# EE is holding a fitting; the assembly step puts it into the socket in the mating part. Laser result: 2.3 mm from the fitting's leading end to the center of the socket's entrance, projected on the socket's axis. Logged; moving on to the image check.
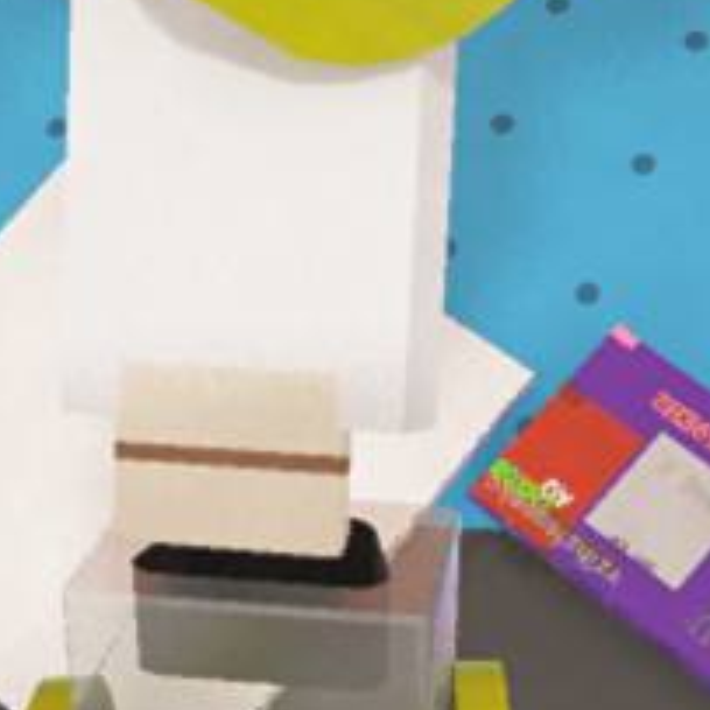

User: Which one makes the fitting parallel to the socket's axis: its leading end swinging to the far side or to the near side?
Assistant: far side
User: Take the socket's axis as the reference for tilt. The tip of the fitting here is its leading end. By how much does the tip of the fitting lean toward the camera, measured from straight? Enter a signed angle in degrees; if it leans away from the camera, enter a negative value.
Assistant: 18.8°
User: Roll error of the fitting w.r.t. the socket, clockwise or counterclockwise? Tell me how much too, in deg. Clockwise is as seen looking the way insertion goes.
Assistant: 7.8° clockwise
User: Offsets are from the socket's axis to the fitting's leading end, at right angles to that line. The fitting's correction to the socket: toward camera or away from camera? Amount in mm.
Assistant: Away from camera, 4.0 mm.
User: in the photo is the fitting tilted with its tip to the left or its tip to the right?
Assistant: left
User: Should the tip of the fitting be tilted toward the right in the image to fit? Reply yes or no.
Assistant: yes
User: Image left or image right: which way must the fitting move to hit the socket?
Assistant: Image right
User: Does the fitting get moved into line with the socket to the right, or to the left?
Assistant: right
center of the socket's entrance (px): (270, 545)
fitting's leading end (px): (245, 540)
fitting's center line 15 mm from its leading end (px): (256, 274)
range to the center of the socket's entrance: 9.6 cm
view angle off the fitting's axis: 83.3°
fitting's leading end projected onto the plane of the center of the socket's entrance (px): (246, 576)
